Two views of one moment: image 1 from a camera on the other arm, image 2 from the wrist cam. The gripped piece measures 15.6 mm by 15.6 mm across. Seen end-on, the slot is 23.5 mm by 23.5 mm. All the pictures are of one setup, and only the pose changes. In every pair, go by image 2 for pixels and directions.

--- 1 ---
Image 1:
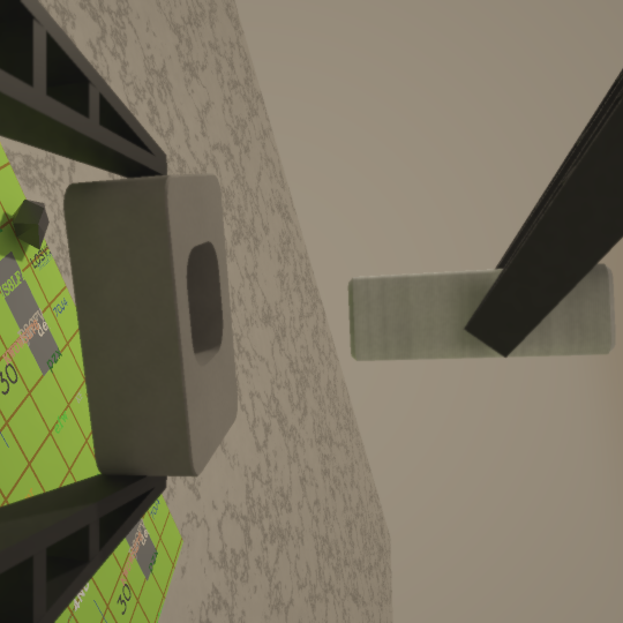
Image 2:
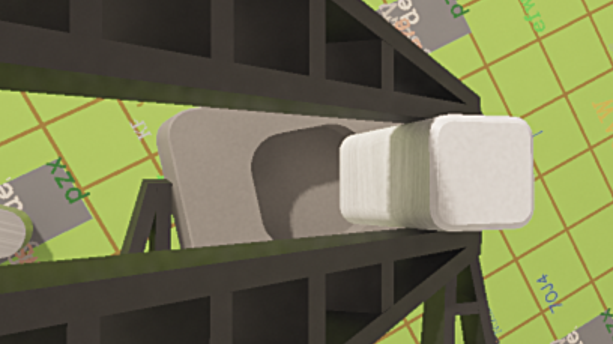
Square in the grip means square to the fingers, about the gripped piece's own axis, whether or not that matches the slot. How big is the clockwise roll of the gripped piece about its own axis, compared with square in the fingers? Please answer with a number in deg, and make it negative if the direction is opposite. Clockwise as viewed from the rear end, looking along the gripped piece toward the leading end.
0

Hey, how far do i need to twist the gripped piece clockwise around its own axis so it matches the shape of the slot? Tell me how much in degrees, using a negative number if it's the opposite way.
-12

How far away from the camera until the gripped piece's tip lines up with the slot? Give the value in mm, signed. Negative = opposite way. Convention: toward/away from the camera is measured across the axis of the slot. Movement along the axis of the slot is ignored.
-4.2

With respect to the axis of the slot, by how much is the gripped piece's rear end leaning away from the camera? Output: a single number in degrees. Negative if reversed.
-1
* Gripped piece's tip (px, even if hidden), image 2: (381, 179)
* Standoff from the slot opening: 28.6 mm

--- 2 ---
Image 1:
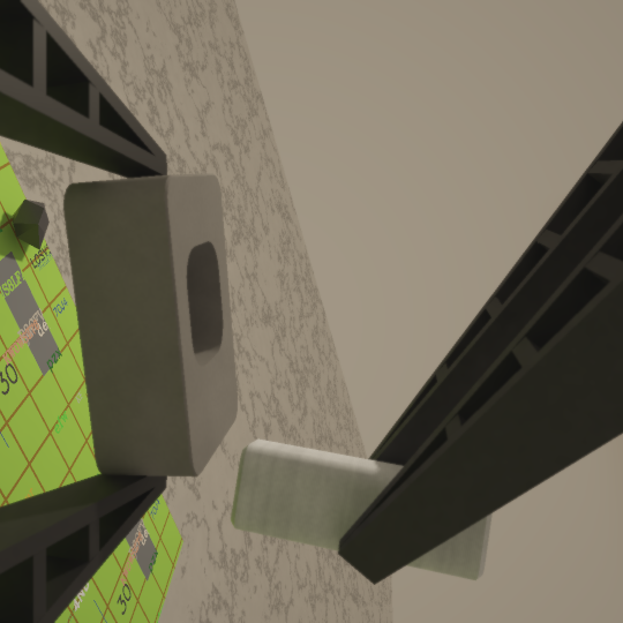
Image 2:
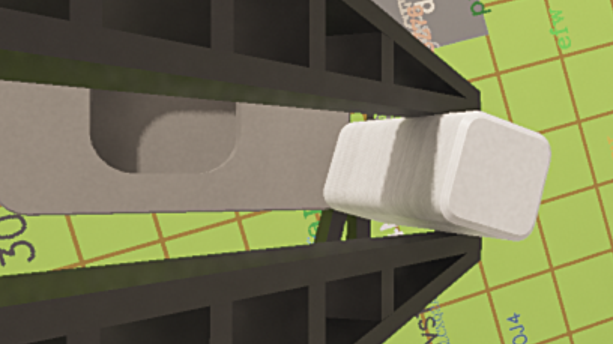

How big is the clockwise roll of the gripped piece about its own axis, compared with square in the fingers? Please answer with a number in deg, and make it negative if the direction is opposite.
+16

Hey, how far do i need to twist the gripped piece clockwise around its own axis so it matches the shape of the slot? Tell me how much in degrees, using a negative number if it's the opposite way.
-16

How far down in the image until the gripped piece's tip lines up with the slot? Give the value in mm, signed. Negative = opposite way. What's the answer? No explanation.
-11.7

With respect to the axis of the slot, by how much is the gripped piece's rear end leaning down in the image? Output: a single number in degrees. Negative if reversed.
+1
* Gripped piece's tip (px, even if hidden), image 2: (370, 173)
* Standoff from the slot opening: 7.6 mm

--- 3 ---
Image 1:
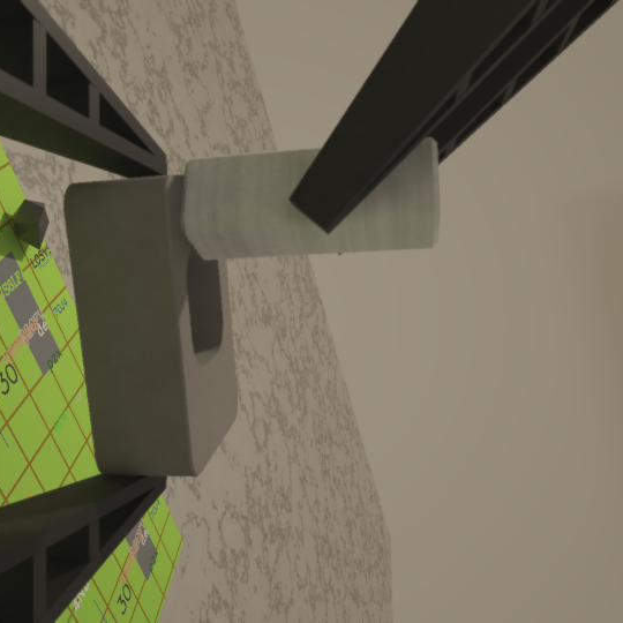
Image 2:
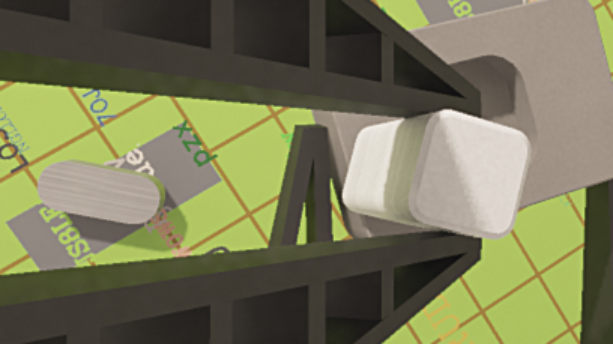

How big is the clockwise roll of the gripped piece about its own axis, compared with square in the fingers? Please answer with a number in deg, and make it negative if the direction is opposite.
+15

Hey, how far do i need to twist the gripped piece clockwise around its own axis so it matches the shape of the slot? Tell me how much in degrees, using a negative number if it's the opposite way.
-31

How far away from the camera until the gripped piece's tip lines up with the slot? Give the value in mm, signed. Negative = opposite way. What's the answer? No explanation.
+17.2

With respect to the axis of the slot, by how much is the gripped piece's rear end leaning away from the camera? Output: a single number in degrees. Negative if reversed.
0
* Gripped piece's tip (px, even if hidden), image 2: (391, 175)
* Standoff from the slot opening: 0.6 mm

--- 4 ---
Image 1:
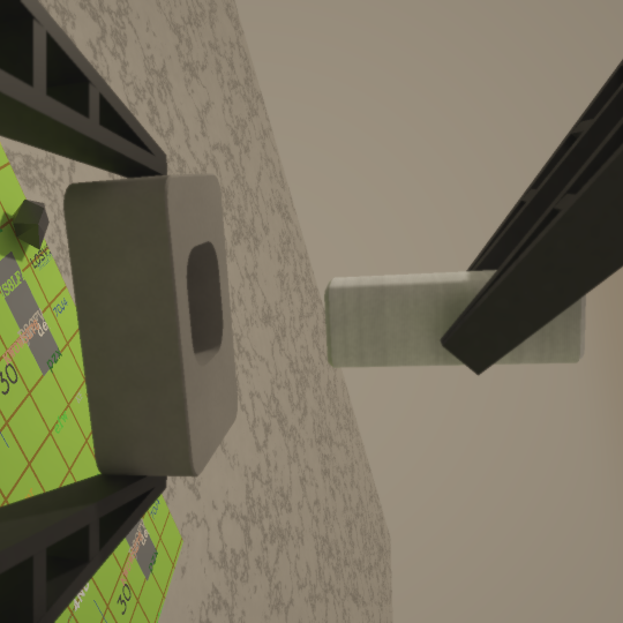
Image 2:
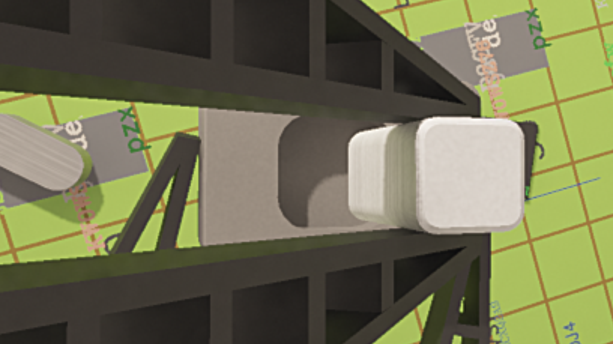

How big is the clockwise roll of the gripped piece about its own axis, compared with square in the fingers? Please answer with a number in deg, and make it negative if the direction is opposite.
0

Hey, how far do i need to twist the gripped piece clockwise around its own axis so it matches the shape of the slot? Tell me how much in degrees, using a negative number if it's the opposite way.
0

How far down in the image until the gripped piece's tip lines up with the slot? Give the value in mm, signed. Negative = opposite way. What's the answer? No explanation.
-0.3

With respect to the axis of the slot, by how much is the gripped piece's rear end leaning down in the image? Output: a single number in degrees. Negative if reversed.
-1
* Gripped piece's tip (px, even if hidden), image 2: (391, 175)
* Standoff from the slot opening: 24.2 mm

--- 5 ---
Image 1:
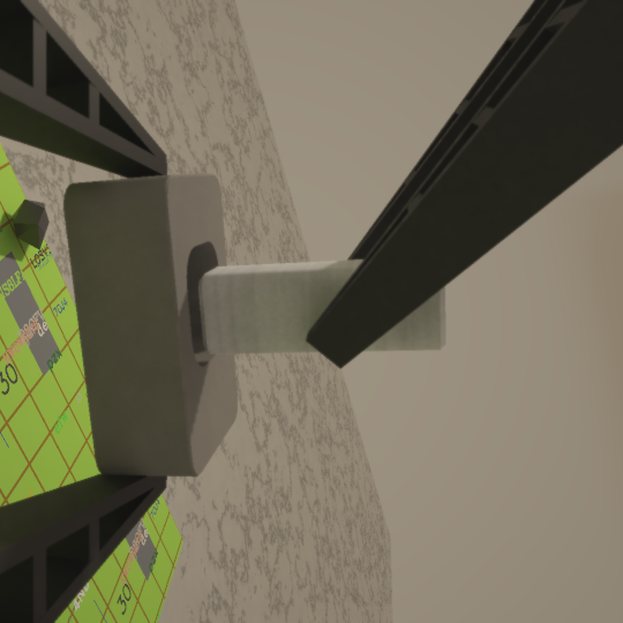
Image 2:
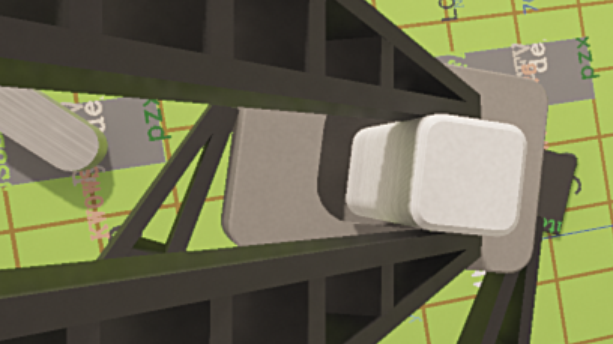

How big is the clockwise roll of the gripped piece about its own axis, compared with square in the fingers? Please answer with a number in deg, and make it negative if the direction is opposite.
+7

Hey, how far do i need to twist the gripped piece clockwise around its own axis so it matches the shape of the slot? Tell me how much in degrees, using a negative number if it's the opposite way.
0

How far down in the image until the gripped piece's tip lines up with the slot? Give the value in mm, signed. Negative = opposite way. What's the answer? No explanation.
-2.5

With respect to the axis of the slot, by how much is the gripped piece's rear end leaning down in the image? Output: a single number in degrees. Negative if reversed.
0
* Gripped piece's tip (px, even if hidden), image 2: (391, 175)
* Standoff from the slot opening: 1.4 mm
